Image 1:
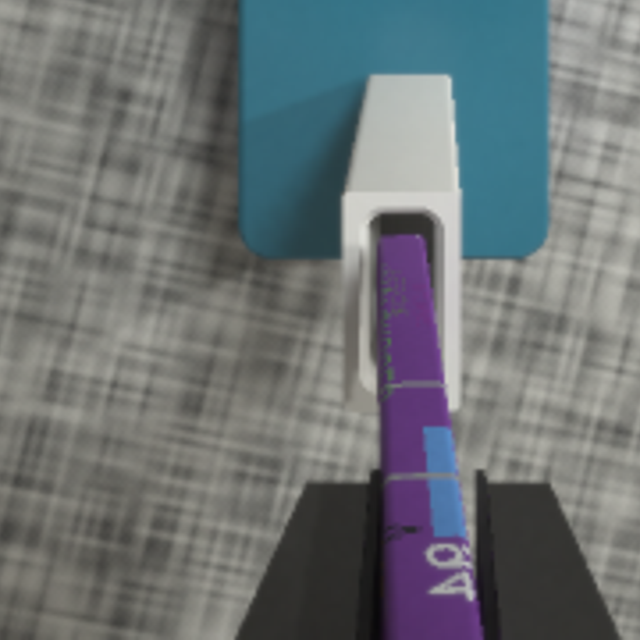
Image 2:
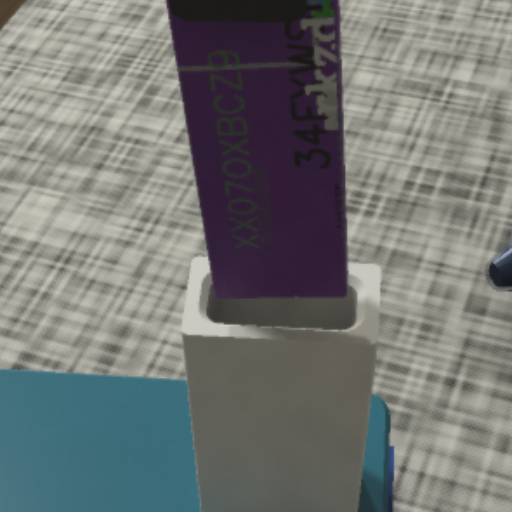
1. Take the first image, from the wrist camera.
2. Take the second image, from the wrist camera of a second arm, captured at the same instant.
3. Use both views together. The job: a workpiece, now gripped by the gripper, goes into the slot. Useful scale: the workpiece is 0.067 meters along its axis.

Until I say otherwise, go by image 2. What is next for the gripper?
Tilt the workpiece's back end 4° right and 3° to the near side, pivoting on its tip. Then guide it straight in.
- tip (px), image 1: (401, 313)
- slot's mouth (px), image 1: (401, 301)
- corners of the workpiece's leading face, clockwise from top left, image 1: (377, 235), (424, 234), (424, 391), (377, 393)
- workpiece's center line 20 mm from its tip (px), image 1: (407, 405)
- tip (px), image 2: (281, 283)
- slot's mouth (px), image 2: (281, 298)
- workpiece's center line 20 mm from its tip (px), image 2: (268, 158)
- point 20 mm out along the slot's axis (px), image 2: (282, 184)
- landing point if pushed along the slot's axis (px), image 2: (281, 298)
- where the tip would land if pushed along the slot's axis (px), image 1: (401, 300)
